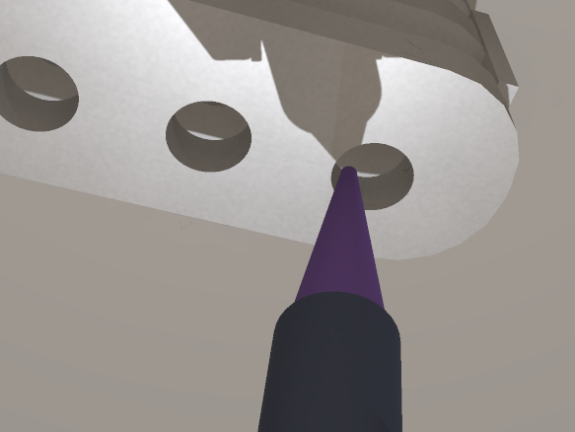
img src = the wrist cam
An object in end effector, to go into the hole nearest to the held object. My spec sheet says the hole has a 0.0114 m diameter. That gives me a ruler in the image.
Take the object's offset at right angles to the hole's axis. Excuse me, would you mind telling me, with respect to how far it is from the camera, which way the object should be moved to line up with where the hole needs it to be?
Farther from the camera

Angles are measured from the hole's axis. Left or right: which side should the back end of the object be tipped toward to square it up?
Right

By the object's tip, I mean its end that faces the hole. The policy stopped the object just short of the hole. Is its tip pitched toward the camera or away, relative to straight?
Its tip is pitched away from the camera.

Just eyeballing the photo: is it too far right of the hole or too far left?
It's too far left.
